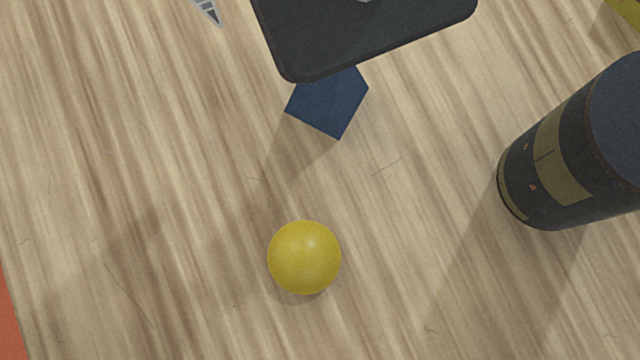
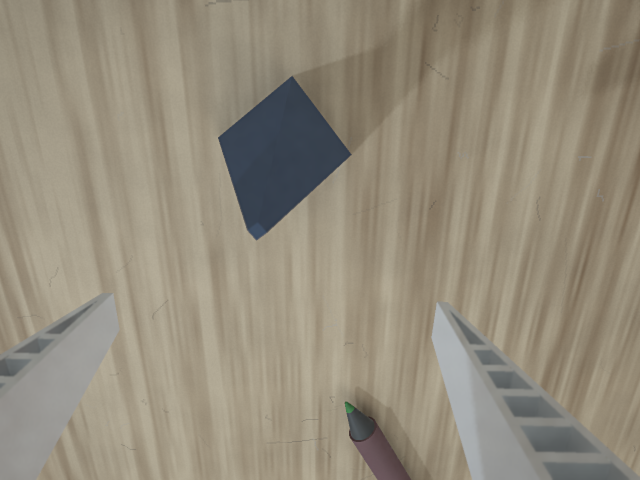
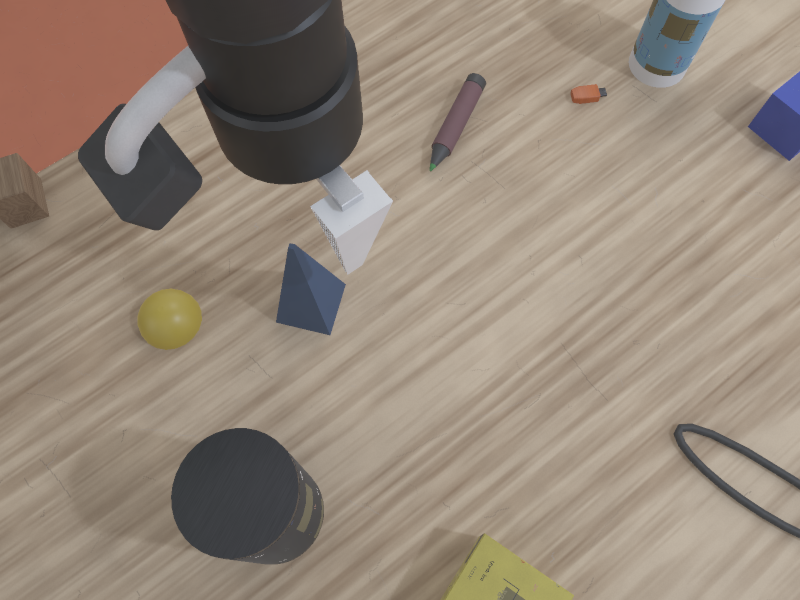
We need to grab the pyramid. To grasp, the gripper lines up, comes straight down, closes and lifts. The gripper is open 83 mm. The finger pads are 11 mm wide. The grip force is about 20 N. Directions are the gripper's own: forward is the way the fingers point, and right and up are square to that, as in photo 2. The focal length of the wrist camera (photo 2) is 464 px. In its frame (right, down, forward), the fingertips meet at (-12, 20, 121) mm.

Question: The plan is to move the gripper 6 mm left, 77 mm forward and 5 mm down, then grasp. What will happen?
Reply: It slips out as the fingers close.

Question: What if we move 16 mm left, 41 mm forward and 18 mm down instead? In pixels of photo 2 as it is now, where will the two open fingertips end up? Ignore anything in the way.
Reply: (126, 292) and (358, 298)

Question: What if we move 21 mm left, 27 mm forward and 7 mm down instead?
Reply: (88, 283) and (347, 290)
